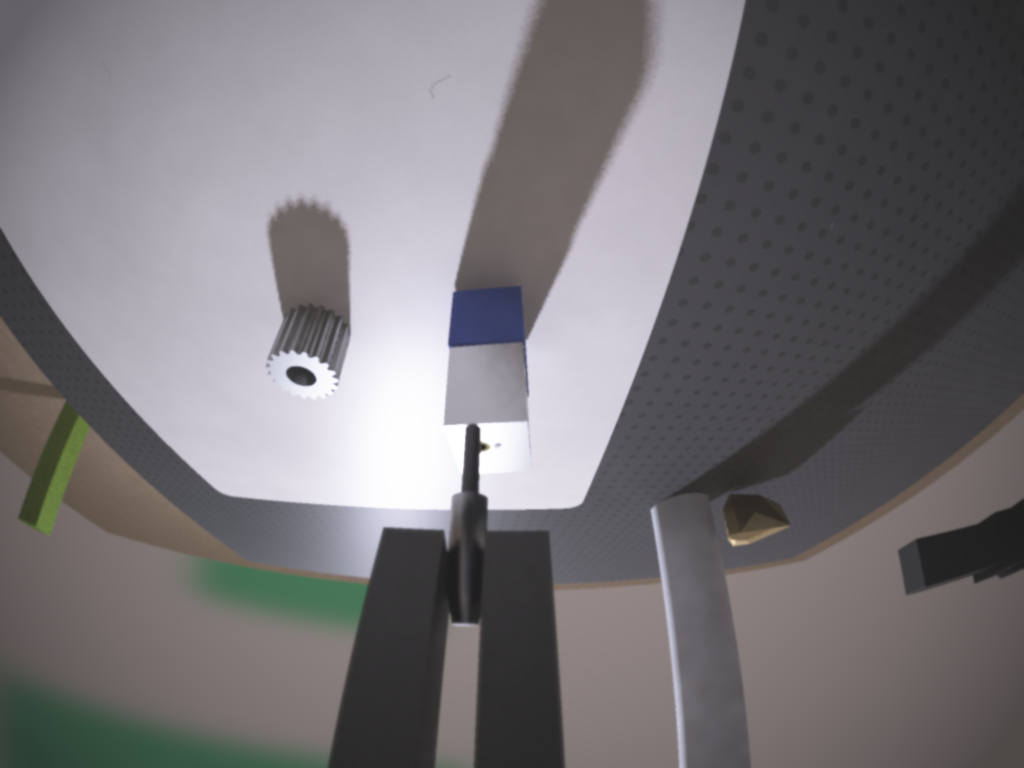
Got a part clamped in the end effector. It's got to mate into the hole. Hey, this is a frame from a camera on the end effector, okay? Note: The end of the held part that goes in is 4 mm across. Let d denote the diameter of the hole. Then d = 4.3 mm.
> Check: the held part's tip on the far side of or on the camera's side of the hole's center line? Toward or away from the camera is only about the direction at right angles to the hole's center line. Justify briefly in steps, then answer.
Leading end at (473, 426), hole at (478, 446)
Gap along the axis ≈ 3.1 mm
Pushed straight in, it lands at (473, 415)
Its miss has a component of 31.2 px towards the camera
Scale that way ≈ 2.05 px/mm
Offset = 31.2 / 2.05 = 15.2 mm
=> Camera's side

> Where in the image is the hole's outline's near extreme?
(479, 442)

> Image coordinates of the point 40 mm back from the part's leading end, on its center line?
(465, 599)

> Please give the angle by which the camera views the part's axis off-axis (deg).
60°

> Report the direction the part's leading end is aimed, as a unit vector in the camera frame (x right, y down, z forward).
[0.00, -0.81, 0.58]

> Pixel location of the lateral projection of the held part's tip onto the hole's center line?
(478, 457)
